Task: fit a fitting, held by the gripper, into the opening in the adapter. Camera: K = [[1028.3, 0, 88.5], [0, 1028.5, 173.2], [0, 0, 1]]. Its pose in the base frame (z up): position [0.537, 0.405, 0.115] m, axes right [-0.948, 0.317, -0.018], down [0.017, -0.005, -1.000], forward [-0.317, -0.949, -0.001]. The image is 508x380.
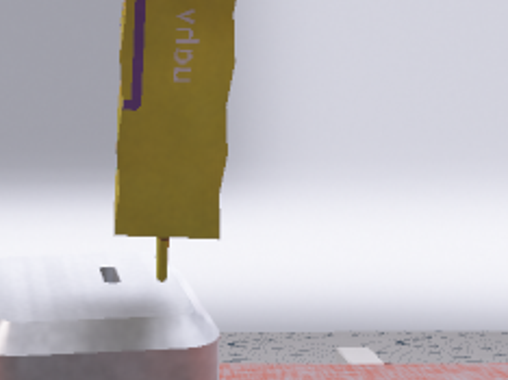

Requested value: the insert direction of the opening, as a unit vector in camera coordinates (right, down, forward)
[0.00, 0.98, 0.21]

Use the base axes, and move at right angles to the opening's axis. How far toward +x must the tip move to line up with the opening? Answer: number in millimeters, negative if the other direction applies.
+1.6

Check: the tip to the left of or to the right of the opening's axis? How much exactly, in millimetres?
5.3 mm right

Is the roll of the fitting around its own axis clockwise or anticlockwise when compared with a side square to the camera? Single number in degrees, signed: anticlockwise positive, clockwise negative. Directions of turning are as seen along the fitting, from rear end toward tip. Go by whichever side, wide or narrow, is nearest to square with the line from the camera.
+3

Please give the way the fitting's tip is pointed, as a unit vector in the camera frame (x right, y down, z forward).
[-0.02, 0.92, 0.39]

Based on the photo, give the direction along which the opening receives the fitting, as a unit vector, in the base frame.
[-0.05, -0.20, -0.98]

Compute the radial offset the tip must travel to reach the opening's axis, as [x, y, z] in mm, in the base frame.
[1.6, -10.4, 2.1]

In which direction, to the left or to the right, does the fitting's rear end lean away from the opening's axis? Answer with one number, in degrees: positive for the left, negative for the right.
-2

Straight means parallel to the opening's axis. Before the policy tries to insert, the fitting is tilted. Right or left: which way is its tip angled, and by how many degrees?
Left, 2 degrees

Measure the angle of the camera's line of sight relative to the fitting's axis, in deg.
62

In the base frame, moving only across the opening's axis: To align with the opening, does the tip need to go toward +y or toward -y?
-y

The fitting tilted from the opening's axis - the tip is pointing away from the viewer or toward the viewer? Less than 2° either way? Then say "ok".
Away

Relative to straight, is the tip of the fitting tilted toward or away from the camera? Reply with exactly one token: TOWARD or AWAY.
AWAY

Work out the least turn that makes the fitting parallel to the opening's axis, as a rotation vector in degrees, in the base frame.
[11, -2, 0]

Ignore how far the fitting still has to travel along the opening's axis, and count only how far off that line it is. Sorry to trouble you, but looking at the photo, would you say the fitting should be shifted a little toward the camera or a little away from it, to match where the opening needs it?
away

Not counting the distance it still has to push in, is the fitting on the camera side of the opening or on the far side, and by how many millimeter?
On the camera side, 9.4 mm.

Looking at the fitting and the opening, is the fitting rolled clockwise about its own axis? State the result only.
Yes

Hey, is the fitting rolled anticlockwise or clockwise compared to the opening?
Clockwise

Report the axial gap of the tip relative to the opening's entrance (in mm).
3.5

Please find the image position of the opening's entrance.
(109, 274)
